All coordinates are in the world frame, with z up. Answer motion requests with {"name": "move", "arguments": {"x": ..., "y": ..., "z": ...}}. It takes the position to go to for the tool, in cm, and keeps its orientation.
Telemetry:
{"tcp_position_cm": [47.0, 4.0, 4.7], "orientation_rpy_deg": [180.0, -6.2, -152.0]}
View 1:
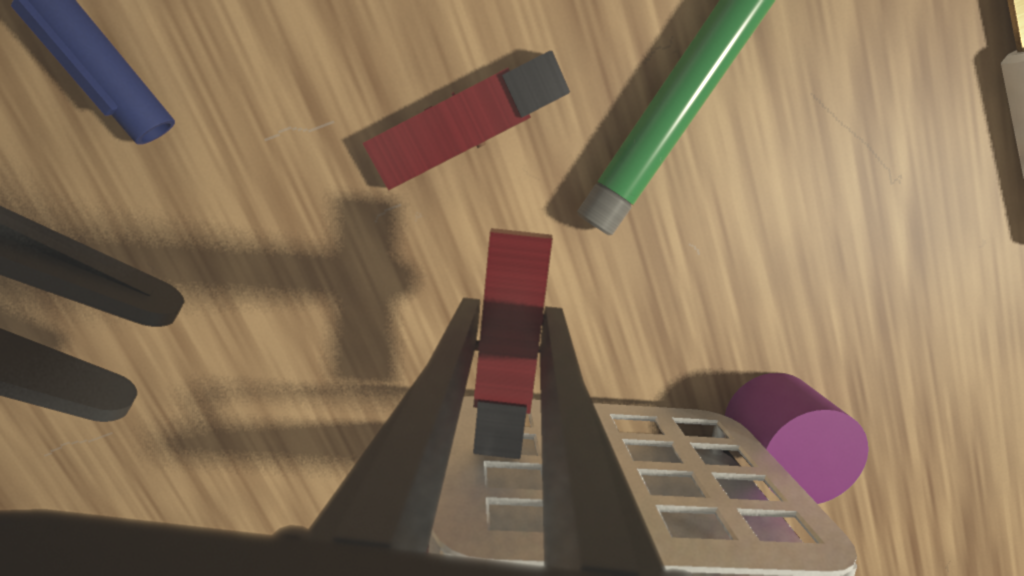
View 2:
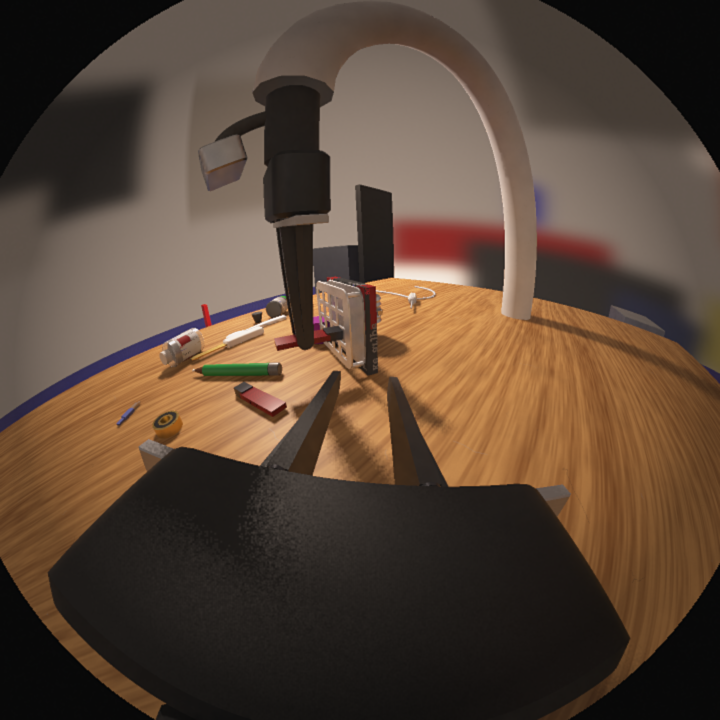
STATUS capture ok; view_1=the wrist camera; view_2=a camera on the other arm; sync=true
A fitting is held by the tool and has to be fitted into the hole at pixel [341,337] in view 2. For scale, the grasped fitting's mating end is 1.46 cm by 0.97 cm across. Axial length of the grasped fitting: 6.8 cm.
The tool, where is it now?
[47.0, 4.0, 4.7]

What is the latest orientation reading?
[180.0, -6.2, -152.0]
